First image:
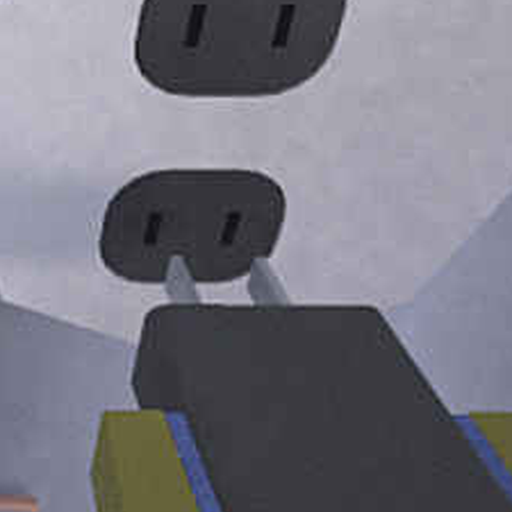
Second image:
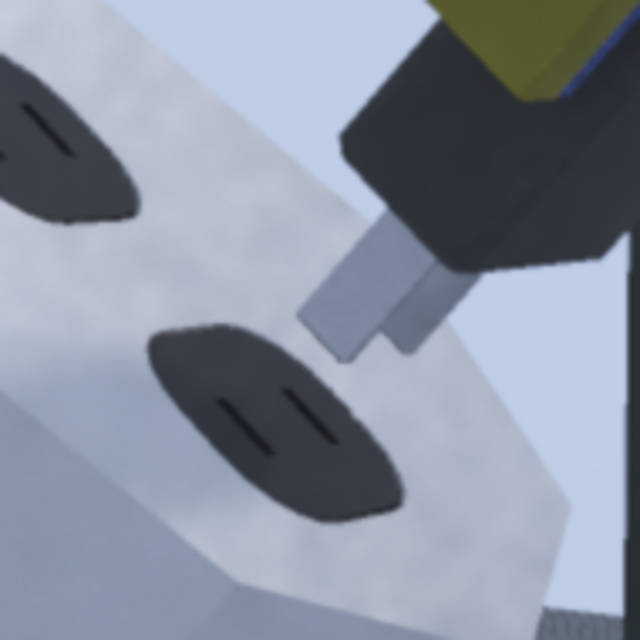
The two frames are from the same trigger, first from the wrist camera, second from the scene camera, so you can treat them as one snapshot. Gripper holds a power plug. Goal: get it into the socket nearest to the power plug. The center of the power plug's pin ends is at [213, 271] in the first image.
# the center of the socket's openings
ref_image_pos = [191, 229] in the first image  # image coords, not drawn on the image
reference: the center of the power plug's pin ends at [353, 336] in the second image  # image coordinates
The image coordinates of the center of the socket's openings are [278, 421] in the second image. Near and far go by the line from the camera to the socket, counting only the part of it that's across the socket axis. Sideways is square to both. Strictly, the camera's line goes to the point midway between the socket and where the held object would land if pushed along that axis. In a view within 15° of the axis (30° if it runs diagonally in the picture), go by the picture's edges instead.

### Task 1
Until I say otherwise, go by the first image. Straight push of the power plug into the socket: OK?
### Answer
Yes. It's lined up and straight, so slide it straight in.
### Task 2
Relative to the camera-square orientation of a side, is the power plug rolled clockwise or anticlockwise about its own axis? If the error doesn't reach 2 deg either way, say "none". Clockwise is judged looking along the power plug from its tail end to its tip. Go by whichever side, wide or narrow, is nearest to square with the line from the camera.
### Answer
clockwise
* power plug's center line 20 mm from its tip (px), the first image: [261, 367]
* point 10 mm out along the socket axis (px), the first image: [211, 268]
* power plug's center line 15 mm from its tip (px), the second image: [461, 213]
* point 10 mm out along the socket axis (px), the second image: [349, 341]
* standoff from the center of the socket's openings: 1.1 cm
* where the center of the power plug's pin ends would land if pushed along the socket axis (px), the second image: [278, 421]
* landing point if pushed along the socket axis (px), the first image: [191, 228]
